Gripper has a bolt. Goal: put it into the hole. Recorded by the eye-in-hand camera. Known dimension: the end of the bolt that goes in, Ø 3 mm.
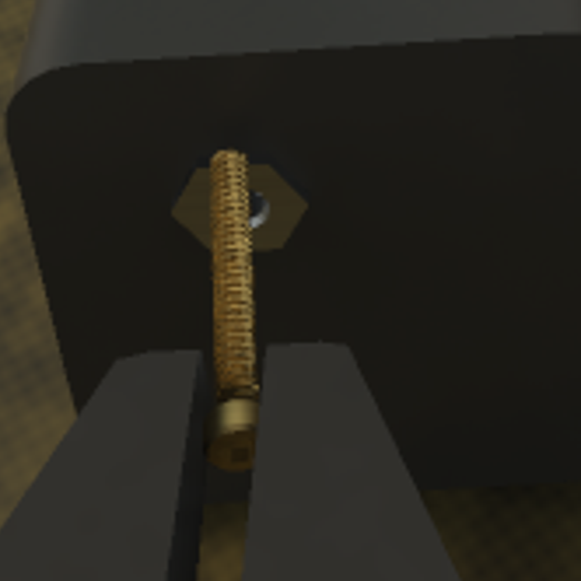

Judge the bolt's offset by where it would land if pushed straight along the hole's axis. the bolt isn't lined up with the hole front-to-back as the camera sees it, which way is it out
forward, toward the camera
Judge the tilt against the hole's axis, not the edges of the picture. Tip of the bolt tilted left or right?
Left
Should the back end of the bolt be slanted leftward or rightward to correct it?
It should be slanted leftward.
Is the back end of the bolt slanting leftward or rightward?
It slants rightward.
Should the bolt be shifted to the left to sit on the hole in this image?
No
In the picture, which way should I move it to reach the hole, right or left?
right
